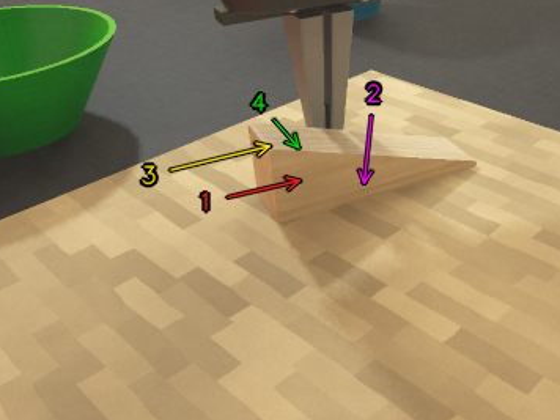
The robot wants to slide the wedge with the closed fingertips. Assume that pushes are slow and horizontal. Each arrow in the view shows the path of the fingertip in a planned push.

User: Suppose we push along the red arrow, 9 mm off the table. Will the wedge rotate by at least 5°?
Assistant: No
